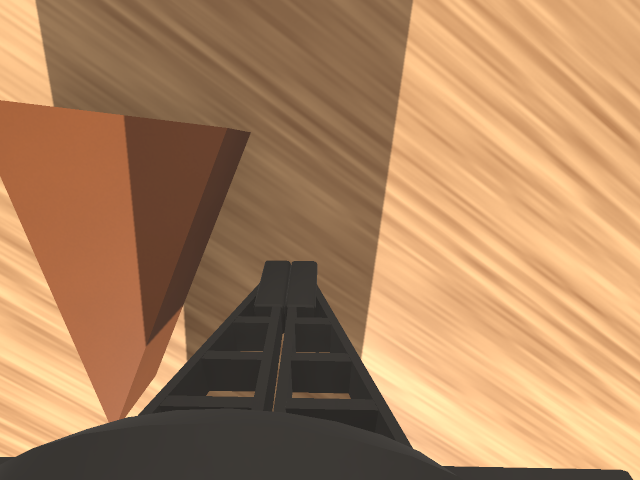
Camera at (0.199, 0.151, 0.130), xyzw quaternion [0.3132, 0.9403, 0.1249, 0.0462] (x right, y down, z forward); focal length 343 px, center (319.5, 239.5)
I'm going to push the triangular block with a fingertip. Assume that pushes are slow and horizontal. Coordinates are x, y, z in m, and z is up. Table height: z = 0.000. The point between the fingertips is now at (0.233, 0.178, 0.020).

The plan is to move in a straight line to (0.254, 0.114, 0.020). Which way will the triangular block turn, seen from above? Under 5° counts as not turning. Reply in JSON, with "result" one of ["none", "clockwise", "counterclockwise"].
{"result": "counterclockwise"}
